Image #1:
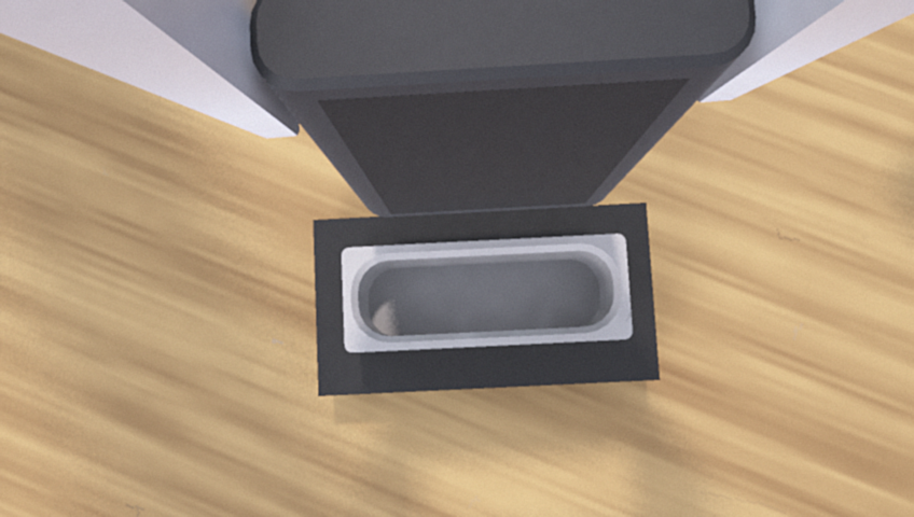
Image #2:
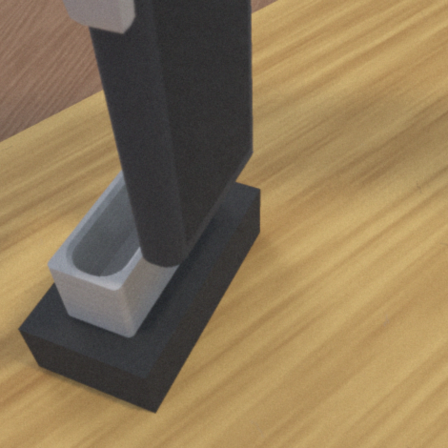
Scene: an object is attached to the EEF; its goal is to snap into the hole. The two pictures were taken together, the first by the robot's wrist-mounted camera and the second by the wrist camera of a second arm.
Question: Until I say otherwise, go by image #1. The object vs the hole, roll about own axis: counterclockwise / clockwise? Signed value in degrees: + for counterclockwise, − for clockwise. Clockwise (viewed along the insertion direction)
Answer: 0.2
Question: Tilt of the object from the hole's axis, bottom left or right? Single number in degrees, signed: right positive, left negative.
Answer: 0.3
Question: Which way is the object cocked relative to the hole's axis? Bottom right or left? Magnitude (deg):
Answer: right, 0.3°
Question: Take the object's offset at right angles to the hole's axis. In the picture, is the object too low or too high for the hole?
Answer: It's too high in the picture.
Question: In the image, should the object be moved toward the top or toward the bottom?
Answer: Bottom
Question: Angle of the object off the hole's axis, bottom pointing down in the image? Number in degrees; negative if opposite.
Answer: -0.3
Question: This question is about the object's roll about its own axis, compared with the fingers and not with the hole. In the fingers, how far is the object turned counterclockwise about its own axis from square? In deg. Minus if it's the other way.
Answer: -1.4
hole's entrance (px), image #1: [485, 292]
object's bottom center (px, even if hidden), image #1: [485, 183]
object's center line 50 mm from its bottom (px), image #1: [490, 128]
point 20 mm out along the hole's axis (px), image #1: [487, 287]
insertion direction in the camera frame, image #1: [0.03, 0.11, 0.99]
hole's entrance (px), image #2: [137, 202]
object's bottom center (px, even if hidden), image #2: [200, 200]
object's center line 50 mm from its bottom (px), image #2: [184, 46]
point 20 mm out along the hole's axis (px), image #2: [126, 154]
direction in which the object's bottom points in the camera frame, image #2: [0.03, 0.56, 0.83]
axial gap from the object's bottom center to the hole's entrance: 11 mm
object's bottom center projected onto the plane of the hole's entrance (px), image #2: [203, 226]
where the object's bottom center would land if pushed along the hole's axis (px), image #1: [484, 192]
